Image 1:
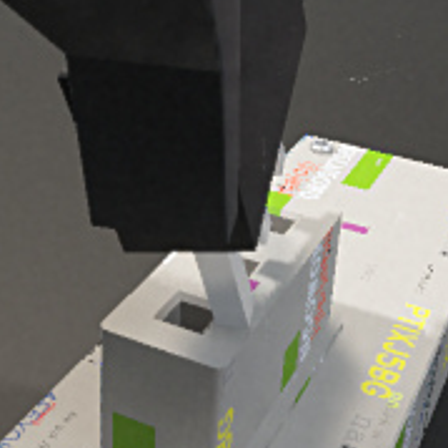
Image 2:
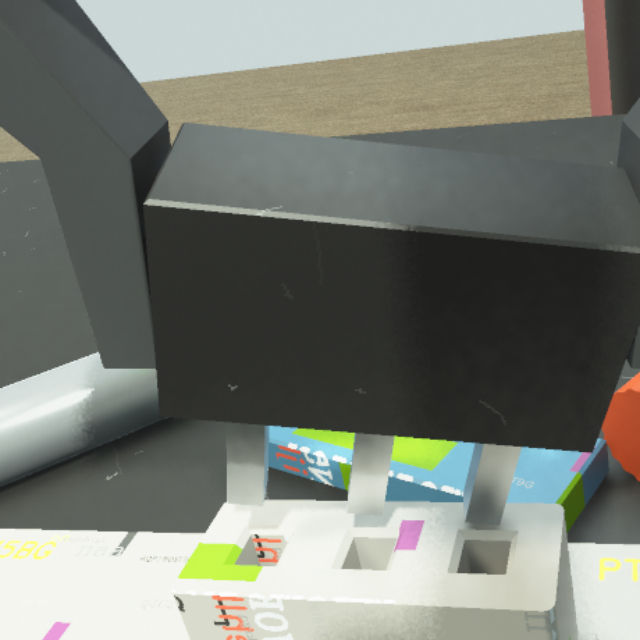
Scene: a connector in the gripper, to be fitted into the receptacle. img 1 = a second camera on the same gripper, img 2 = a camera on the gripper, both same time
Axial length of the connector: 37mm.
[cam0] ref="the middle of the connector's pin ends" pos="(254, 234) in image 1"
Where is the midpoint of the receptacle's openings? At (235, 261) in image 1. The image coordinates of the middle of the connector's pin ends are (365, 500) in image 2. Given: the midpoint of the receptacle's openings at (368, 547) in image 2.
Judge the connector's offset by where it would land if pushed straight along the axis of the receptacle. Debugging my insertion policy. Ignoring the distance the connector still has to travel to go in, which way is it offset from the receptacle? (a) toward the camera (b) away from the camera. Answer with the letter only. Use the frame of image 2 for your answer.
b

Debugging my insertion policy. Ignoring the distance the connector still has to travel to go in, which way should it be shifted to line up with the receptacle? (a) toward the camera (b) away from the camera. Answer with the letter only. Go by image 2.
a

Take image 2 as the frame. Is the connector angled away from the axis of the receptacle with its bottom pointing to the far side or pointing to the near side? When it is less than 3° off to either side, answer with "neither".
far side

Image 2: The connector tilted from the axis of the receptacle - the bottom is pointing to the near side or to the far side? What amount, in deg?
15° to the far side

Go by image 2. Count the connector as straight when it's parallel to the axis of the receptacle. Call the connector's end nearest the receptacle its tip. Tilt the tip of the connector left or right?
Right

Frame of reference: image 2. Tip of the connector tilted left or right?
Left

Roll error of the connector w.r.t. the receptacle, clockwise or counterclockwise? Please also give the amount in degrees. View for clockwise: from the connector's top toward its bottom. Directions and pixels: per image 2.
13° counterclockwise

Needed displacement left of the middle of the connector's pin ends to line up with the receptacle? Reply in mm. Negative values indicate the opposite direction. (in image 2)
0.8
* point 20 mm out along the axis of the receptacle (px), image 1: (246, 108)
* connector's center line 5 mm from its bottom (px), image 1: (246, 203)
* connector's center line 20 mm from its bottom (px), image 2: (385, 351)
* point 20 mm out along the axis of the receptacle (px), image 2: (327, 380)
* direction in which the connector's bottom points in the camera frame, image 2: [-0.11, 0.79, 0.60]
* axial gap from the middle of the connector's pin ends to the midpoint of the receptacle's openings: 4.4 mm
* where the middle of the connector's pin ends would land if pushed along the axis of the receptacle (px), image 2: (373, 533)
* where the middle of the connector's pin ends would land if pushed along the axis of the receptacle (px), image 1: (251, 266)
